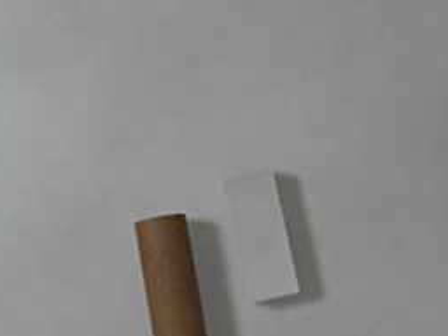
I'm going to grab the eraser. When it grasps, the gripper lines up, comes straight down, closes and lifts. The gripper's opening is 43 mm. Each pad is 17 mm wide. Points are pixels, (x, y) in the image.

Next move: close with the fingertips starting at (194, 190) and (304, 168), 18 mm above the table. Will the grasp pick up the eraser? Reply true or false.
false
